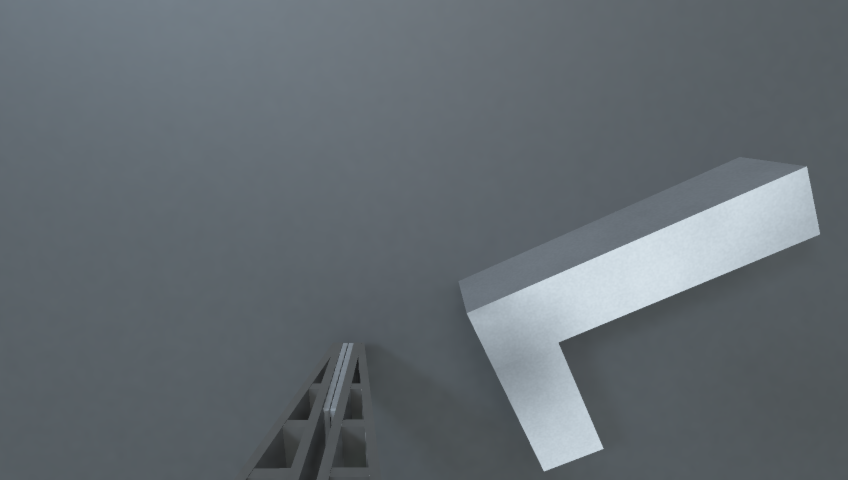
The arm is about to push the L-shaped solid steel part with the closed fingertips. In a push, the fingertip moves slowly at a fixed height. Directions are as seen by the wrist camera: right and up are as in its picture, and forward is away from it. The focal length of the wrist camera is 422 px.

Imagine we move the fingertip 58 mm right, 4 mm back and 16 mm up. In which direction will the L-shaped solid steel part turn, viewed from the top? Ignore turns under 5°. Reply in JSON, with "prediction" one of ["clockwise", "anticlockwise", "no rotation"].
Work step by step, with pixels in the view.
The push goes from (349, 358) to (534, 309).
In the view, it goes mostly right.
The center of mass is at (593, 301). Projected to the push's height, it's at (585, 292).
The push's line passes through the center of mass.
Pushing right, through the center of mass, slides it with almost no turn.
Answer: {"prediction": "no rotation"}
